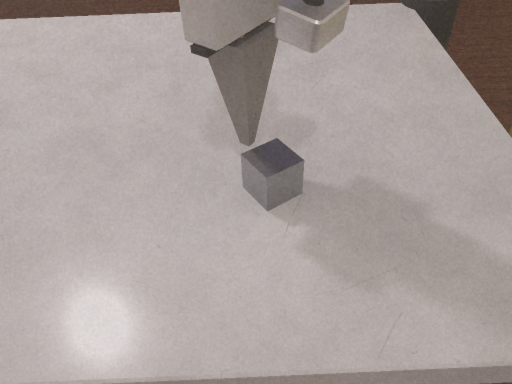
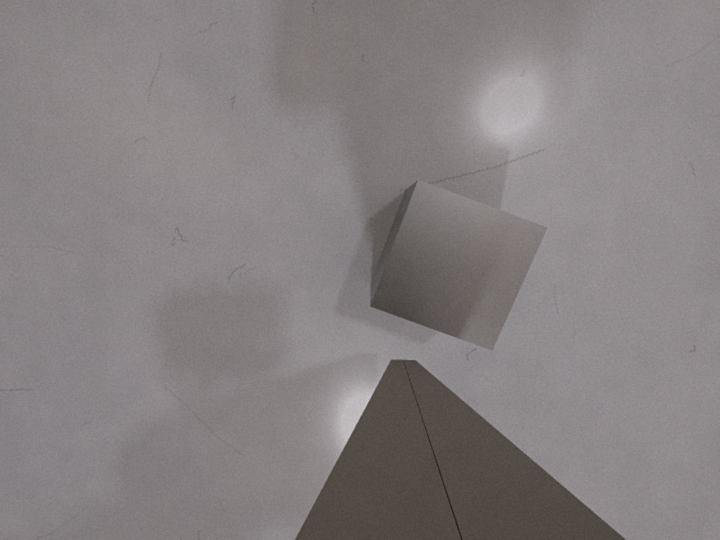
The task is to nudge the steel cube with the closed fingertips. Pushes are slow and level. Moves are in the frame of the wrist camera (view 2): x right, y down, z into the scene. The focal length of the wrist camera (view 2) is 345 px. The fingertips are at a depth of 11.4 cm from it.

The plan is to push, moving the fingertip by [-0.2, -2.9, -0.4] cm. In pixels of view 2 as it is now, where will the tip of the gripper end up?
[396, 285]

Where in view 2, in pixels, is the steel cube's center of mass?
[442, 259]

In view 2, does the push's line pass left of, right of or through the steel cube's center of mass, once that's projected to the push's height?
Left of it

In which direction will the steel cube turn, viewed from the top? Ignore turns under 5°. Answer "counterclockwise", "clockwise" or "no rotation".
clockwise

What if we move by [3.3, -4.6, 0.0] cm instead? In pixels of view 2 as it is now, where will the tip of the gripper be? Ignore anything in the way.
[503, 233]
